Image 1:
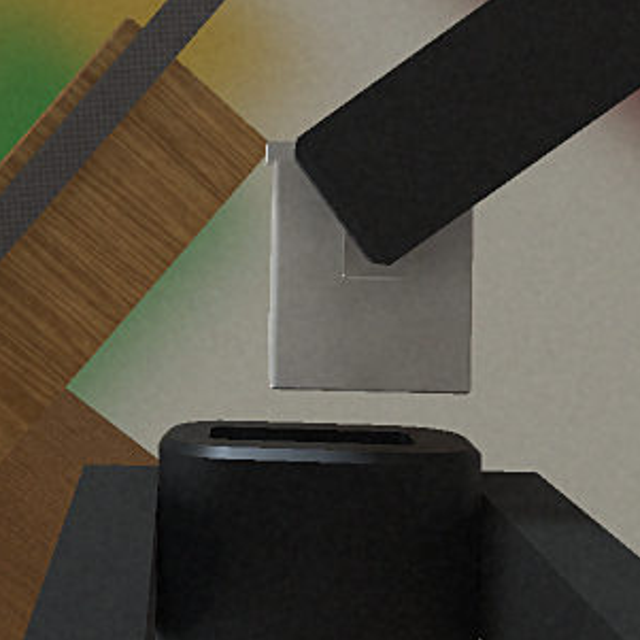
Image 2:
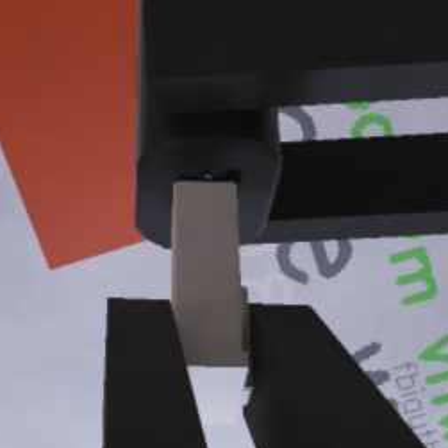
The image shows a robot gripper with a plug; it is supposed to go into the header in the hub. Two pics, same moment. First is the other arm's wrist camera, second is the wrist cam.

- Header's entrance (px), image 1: [310, 435]
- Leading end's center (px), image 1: [366, 387]
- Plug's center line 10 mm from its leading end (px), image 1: [368, 295]
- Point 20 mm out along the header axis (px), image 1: [313, 249]
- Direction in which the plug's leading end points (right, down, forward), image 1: [-0.02, 1.00, -0.02]
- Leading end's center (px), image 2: [201, 217]
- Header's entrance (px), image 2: [205, 205]
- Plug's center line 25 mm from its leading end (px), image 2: [206, 388]
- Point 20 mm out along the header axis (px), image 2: [208, 331]
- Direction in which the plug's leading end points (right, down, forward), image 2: [0.03, -0.83, 0.56]
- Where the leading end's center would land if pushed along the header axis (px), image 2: [200, 185]
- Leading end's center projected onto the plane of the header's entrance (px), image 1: [365, 435]

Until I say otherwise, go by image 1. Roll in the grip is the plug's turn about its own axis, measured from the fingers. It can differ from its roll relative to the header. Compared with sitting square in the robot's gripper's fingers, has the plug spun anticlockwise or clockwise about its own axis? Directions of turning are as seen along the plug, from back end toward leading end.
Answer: Anticlockwise

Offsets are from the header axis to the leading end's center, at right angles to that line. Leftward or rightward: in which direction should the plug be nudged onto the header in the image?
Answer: Leftward

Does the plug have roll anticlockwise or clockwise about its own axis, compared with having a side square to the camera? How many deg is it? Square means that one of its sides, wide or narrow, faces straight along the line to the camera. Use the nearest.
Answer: Anticlockwise, 7°

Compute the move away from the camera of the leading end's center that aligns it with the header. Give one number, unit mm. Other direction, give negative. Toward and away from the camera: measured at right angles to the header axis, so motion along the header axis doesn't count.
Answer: -1

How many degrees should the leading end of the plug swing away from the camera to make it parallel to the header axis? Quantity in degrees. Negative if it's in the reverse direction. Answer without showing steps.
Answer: 0

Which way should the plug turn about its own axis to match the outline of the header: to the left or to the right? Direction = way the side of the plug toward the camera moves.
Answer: Left
